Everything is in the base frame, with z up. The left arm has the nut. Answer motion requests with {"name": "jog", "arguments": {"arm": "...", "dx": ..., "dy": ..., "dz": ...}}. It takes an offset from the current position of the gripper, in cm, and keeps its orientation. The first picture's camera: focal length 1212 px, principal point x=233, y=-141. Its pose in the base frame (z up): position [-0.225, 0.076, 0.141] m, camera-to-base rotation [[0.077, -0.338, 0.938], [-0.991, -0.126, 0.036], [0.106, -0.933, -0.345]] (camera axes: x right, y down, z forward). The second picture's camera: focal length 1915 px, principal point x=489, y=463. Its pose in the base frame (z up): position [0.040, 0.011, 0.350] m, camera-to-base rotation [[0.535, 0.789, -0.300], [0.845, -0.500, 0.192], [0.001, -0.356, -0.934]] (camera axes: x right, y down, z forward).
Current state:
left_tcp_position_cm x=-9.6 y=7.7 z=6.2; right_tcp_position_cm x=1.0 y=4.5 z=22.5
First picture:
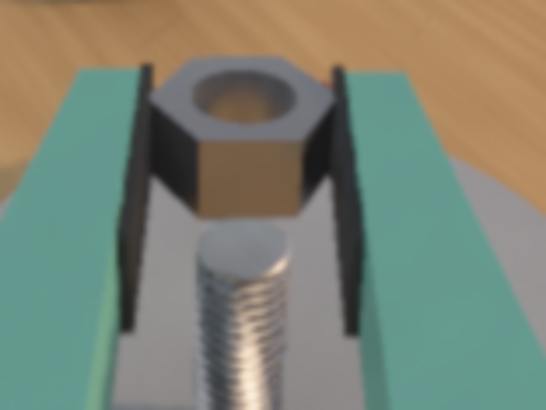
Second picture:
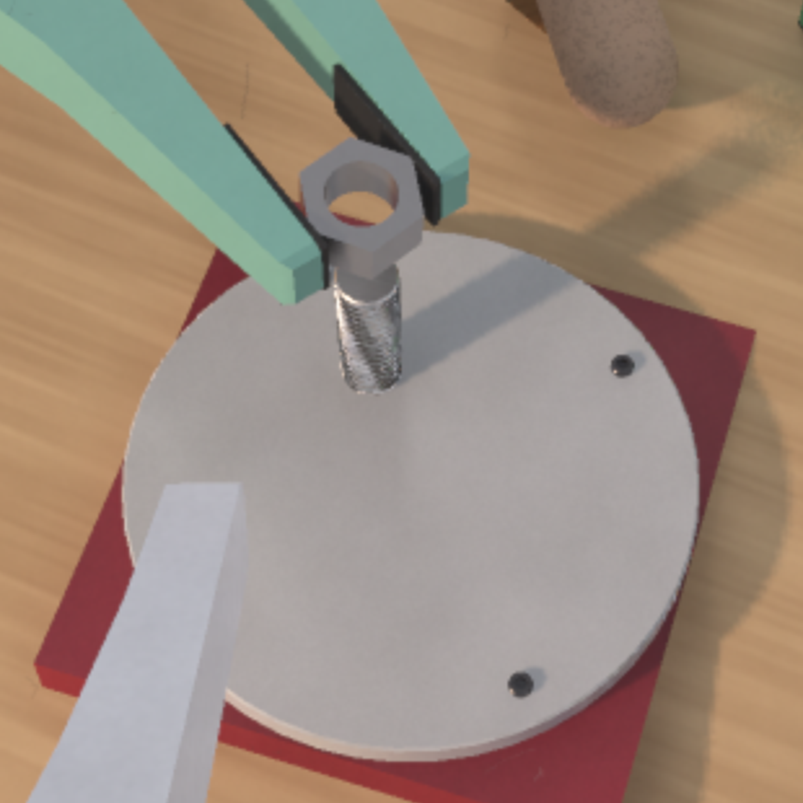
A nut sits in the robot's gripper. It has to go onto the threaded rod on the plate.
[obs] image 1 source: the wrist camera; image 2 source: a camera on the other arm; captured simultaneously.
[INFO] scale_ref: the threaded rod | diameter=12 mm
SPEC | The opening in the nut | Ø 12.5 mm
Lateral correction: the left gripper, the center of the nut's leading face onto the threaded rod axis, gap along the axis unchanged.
{"name": "jog", "arguments": {"arm": "left", "dx": 0.3, "dy": -0.1, "dz": 0.0}}
